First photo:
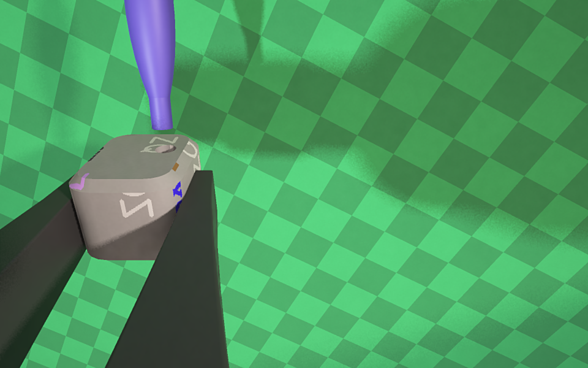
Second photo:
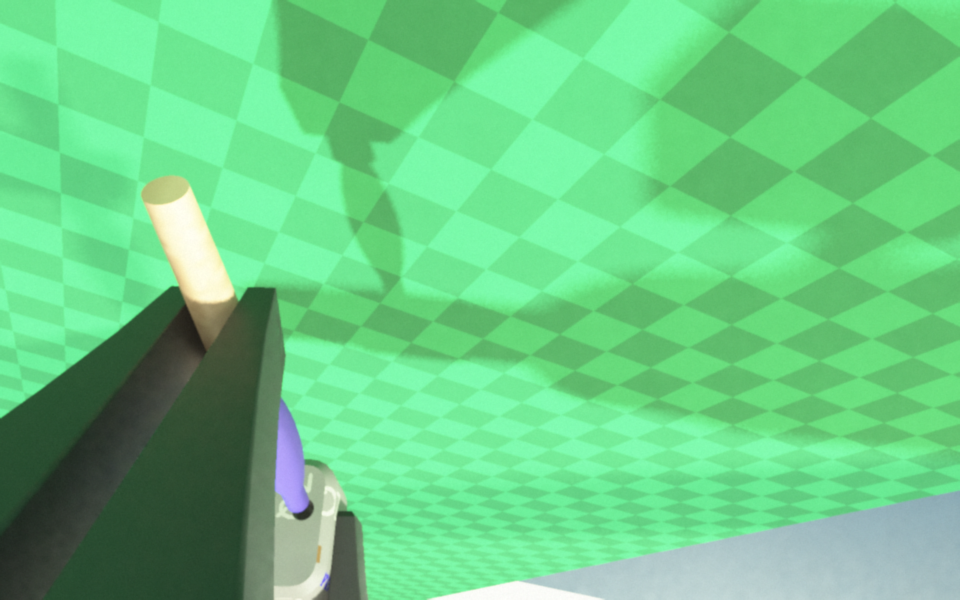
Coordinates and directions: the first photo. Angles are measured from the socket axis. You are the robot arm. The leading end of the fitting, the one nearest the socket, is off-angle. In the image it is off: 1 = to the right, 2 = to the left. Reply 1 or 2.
2
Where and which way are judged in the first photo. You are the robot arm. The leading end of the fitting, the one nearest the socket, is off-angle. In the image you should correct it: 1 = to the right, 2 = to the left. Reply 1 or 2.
1
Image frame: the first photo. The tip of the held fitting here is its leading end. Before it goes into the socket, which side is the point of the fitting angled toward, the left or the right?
It's angled toward the left.
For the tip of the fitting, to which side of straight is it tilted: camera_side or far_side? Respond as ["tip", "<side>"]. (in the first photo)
["tip", "camera_side"]
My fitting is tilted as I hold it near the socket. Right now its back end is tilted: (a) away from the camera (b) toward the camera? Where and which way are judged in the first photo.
a
